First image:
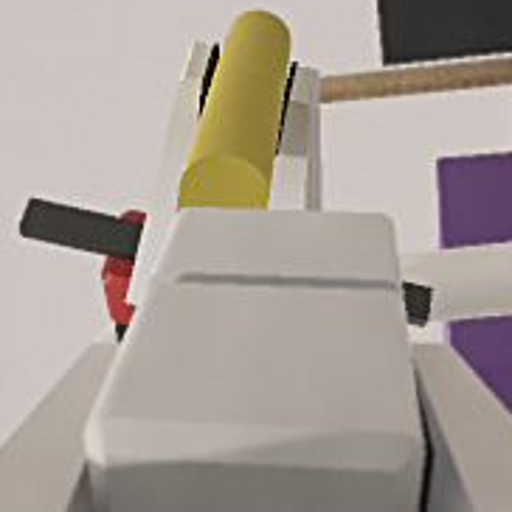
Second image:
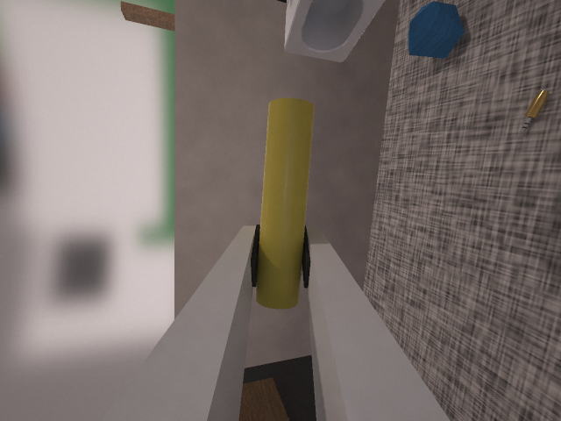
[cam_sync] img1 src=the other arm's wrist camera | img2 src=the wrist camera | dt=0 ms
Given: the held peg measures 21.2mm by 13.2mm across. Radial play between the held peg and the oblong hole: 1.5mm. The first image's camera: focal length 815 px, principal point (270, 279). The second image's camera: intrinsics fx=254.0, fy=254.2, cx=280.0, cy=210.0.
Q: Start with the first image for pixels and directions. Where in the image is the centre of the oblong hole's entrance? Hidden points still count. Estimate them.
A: (282, 332)
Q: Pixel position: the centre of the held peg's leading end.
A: (220, 215)
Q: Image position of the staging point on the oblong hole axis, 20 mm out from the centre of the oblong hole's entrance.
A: (291, 253)
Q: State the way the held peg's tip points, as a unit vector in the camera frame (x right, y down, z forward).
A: [-0.08, 0.62, -0.78]
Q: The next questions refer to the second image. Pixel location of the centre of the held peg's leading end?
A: (291, 111)
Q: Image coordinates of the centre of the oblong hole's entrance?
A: (330, 25)
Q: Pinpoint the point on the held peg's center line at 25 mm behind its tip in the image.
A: (284, 193)
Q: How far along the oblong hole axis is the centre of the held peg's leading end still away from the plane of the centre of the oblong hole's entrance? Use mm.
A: 29.5 mm
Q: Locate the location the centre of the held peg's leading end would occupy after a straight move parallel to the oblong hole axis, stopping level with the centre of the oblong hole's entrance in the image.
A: (295, 20)
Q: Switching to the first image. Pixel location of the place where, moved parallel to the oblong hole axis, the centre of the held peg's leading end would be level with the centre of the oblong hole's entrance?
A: (187, 321)
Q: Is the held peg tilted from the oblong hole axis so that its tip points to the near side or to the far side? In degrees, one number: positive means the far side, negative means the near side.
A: 9
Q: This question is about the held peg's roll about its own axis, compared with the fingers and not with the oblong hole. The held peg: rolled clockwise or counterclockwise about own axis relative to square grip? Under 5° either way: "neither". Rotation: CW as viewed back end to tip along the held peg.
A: neither
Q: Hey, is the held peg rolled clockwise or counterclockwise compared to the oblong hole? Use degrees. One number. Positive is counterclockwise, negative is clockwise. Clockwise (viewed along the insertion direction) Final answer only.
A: 11
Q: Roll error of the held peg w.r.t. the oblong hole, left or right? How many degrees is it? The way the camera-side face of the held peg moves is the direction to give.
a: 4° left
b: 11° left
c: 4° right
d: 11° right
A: d
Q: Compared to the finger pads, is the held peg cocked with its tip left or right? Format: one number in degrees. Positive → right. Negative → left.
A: 3
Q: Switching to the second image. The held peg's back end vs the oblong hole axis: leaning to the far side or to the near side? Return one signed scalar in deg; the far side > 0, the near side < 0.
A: 9
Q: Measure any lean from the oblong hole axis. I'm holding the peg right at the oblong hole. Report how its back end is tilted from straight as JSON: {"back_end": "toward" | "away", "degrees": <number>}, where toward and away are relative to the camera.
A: {"back_end": "away", "degrees": 9}
